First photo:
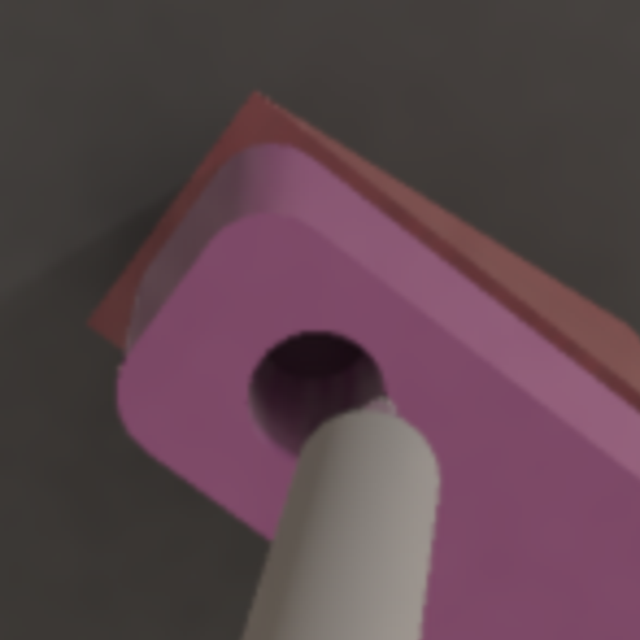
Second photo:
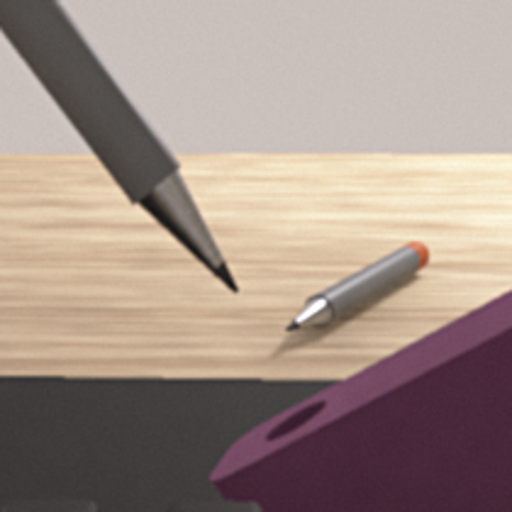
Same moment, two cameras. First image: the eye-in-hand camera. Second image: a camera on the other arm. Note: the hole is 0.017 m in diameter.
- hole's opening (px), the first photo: [316, 399]
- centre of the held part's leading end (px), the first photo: [384, 402]
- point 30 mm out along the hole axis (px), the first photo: [319, 474]
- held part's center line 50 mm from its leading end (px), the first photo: [353, 543]
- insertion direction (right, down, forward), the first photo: [0.00, -0.46, 0.89]
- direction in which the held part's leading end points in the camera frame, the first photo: [0.09, -0.44, 0.89]
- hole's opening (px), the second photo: [295, 421]
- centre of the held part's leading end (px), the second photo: [237, 292]
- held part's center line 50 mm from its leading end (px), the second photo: [103, 113]
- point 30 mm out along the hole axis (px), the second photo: [227, 311]
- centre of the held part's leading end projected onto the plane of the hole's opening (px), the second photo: [306, 404]
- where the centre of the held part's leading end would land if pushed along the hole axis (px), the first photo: [375, 329]

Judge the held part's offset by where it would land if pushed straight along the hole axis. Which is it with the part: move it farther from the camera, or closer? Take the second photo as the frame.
Move it closer to the camera, 10.2 mm.

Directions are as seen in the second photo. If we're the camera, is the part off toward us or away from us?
away from us

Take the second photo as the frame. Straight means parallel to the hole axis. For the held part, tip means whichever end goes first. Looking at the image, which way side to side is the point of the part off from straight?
Right

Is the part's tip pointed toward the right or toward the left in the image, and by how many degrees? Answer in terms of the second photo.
Toward the right, 5°

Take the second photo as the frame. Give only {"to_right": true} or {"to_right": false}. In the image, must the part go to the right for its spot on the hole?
{"to_right": false}

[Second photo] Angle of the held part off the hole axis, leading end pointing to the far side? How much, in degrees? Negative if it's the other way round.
1

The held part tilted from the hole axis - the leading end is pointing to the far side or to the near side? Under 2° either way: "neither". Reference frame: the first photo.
neither
